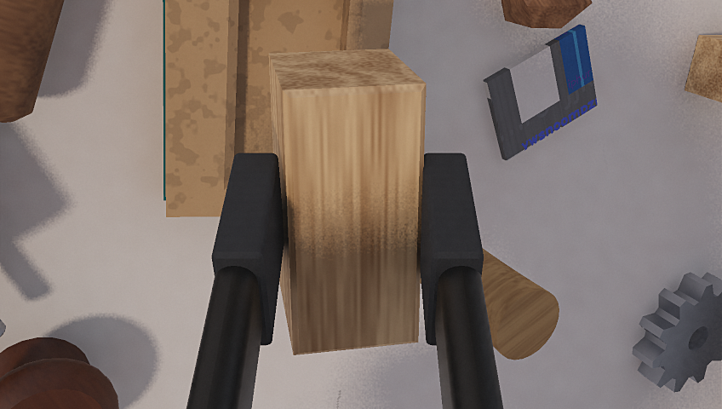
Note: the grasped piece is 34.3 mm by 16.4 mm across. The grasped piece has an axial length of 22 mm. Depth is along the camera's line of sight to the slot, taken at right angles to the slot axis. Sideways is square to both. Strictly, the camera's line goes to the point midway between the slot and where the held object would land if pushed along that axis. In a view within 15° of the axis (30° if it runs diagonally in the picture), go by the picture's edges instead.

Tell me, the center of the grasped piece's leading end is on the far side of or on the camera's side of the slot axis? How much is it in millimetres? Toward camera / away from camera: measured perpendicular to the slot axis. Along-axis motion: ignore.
0 mm
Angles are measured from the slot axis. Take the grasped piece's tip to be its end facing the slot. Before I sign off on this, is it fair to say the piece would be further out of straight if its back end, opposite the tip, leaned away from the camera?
No
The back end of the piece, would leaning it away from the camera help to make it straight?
Yes
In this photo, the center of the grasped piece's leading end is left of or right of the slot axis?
left
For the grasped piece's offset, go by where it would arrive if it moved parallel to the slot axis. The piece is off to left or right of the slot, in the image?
Left
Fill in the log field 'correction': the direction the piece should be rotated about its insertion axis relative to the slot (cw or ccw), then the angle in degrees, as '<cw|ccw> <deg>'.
cw 5
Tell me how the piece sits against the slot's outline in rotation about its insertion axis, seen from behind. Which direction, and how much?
Counterclockwise, 5 degrees
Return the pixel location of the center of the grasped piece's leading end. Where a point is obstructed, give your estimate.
(330,168)
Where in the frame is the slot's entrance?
(291,88)
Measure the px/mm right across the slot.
5.1
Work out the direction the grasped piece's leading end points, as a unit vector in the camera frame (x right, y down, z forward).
[-0.18, -0.38, 0.91]
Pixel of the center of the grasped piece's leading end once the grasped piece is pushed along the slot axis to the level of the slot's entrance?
(288,88)
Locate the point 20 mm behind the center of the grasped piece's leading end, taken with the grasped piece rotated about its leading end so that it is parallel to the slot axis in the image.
(361,226)
